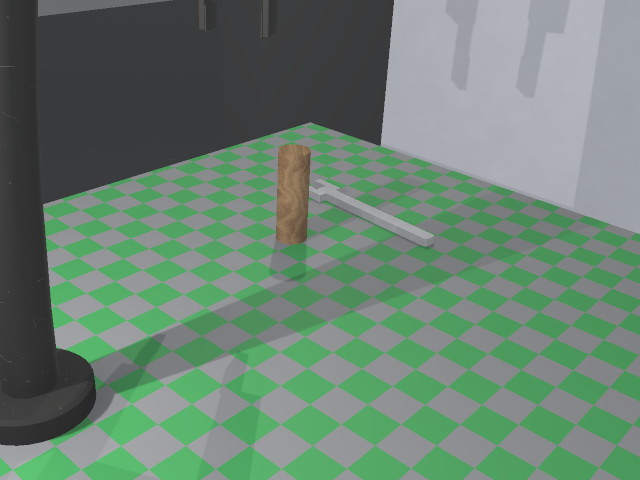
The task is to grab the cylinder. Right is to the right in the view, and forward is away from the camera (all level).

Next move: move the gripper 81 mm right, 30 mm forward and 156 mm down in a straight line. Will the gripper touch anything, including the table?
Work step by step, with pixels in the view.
Path of the gripper's tip: [238, 32] to [317, 180]
Height above the table: 220 mm to 64 mm
After 149 mm, a finger hits the cylinder at [278, 157].
Answer: Yes
